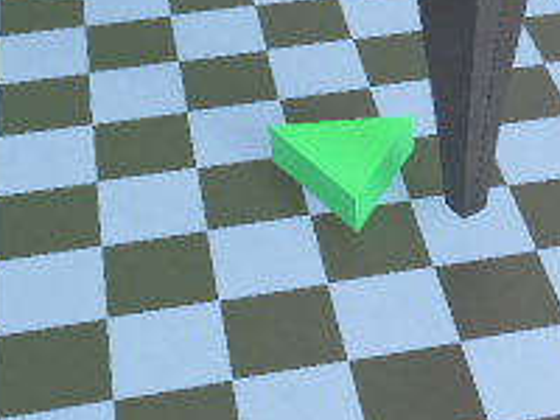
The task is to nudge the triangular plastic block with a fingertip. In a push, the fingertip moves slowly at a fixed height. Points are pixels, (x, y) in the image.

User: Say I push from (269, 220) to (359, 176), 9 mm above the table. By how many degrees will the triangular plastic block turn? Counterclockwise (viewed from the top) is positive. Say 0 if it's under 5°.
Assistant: 25
